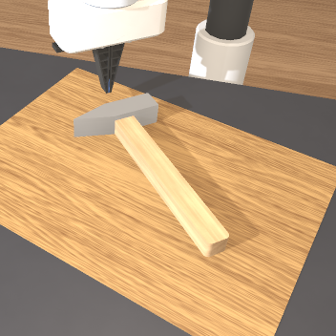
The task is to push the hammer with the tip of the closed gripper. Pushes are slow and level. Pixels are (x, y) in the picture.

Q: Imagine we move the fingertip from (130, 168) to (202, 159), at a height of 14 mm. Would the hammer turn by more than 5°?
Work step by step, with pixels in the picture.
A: In the picture, it goes mostly right.
The center of mass is at (126, 121).
The push's line passes below the center of mass.
Pushing right, below the center of mass, turns it counterclockwise.
Answer: Yes
